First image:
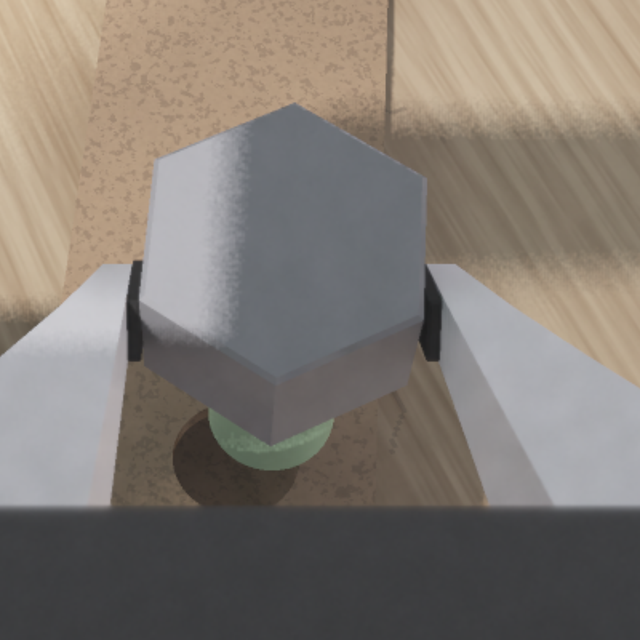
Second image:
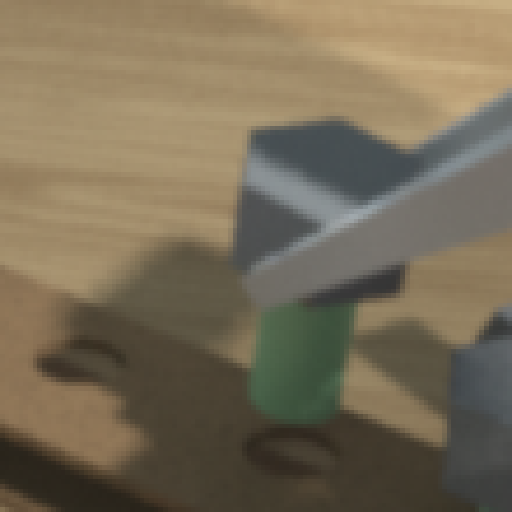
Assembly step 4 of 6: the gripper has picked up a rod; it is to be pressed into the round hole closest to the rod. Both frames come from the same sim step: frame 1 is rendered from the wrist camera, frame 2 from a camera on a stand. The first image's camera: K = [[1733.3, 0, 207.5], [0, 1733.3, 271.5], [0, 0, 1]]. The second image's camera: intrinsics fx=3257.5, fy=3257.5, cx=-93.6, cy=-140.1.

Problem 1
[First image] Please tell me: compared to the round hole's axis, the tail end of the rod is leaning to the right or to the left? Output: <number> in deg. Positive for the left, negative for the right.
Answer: 1.7
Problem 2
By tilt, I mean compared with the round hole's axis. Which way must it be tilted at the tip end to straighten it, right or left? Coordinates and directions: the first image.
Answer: left
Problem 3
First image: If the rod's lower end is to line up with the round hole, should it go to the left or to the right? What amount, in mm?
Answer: 3 mm left
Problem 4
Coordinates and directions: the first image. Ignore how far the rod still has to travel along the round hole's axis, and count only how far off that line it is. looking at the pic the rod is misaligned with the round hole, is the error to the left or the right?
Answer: to the right
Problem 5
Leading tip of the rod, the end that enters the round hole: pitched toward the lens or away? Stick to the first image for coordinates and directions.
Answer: Away
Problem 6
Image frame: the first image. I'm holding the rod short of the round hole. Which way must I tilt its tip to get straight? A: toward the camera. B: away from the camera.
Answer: A
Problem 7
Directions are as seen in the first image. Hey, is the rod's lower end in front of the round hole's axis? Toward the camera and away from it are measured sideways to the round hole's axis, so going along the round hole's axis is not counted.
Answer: No
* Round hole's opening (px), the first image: [235, 458]
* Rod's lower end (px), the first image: [271, 411]
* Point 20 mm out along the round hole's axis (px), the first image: [247, 368]
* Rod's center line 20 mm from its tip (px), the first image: [277, 335]
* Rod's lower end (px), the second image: [294, 395]
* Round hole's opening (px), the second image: [291, 452]
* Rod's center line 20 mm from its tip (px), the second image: [312, 288]
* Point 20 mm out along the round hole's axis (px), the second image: [298, 337]
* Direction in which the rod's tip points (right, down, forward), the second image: [-0.08, 0.88, 0.47]
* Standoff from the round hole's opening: 7 mm
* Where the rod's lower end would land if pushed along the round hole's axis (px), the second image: [291, 437]
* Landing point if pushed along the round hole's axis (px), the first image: [266, 443]
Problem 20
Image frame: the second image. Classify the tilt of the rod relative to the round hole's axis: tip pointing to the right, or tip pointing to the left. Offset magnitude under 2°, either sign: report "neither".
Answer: Left
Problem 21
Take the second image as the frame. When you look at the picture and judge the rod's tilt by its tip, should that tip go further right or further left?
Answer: The tip should go further right.
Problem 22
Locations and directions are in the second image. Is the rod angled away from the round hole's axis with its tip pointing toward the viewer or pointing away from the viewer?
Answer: Away
